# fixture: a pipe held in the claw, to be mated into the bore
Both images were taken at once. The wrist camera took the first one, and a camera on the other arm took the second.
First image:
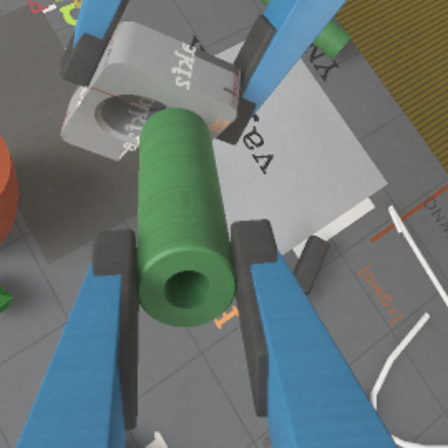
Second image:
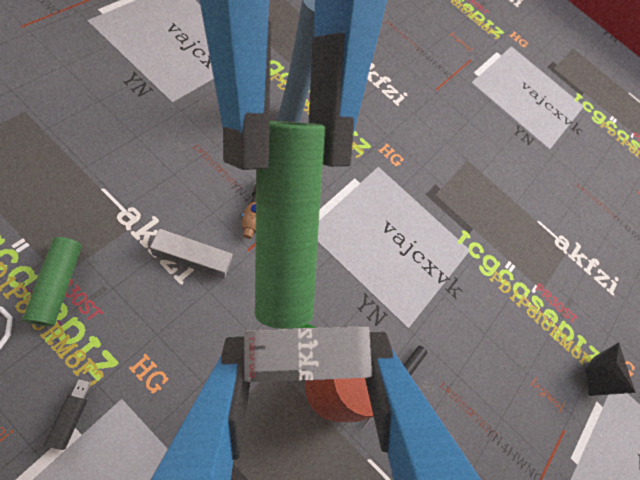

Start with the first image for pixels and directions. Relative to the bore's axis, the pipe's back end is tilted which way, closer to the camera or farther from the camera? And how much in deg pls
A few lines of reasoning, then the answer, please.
If it were straight, the pipe would be seen about 57° from end-on
It's seen about 28° from end-on
Its back end leans 57 - 28 = 29° closer to the camera, so its tip points farther from the camera
So: closer, 29°
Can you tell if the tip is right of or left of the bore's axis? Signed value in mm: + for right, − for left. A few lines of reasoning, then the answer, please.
Tip at (175, 139), bore at (137, 121)
Gap along the axis ≈ 5.7 mm
Pushed straight in, it lands at (178, 124)
Its miss has a component of 40.5 px right
Scale that way ≈ 3.23 px/mm
Offset = 40.5 / 3.23 = 12.5 mm
So: +12.5
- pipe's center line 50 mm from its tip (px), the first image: (183, 238)
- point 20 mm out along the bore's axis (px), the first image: (125, 176)
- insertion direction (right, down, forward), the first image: [0.11, -0.78, 0.62]
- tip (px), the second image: (284, 313)
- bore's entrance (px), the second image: (314, 328)
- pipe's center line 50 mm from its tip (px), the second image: (288, 180)
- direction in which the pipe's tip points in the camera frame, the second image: [-0.06, 0.95, 0.32]
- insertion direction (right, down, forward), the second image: [0.03, 0.98, -0.20]
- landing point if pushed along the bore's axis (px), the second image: (284, 329)
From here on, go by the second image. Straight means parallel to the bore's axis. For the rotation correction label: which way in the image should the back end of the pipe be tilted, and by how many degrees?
Left, 4°
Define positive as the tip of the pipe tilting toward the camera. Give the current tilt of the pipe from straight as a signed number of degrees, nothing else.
-30
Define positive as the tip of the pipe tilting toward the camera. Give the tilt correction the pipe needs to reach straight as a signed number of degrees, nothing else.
30
